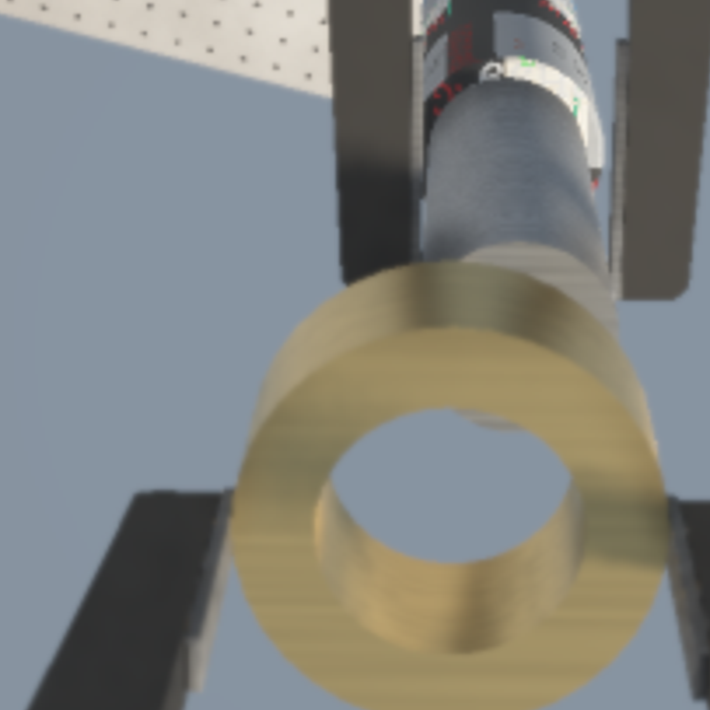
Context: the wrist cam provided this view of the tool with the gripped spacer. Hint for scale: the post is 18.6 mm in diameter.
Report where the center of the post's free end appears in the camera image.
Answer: (518, 338)

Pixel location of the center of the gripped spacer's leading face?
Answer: (451, 450)

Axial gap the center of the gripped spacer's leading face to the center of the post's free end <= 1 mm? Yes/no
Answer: No

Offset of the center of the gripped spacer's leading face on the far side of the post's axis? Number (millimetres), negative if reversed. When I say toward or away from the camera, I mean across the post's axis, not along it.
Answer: 2.0

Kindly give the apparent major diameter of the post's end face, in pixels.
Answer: 203

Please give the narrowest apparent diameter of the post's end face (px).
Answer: 189

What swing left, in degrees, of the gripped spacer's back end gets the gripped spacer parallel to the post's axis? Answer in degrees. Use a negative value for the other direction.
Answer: 0.1

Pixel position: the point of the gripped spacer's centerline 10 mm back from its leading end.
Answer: (450, 500)

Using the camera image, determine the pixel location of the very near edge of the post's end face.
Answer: (516, 241)

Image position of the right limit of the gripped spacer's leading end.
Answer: (651, 446)

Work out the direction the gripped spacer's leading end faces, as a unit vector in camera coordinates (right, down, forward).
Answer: [0.00, -0.34, 0.94]

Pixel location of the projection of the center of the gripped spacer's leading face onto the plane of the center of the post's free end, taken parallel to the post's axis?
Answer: (452, 360)

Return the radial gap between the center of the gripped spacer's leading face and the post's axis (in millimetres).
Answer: 6.4
